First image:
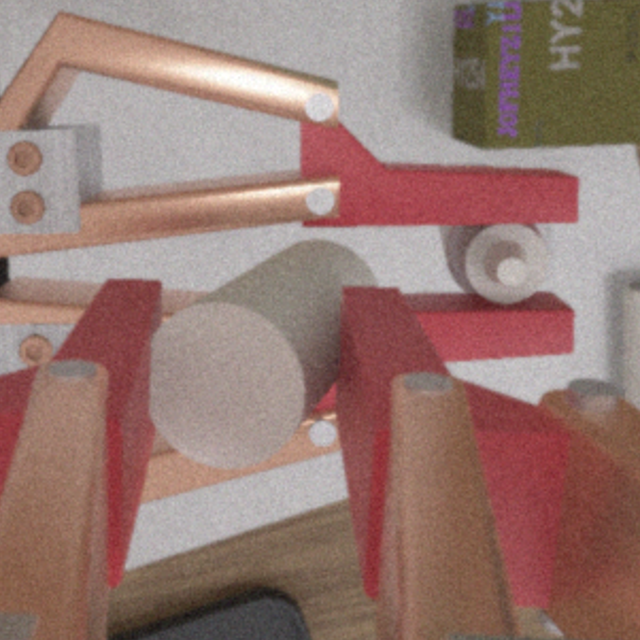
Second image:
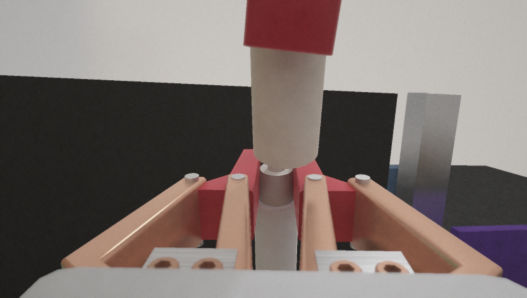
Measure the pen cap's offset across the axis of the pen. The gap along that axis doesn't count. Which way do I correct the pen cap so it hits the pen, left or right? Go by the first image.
right
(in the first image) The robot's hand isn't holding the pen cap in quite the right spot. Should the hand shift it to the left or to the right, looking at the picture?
It should shift it to the right.
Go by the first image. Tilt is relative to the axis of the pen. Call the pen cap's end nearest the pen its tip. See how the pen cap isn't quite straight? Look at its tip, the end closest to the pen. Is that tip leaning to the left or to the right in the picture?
Right
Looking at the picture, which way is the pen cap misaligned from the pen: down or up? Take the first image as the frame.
Down
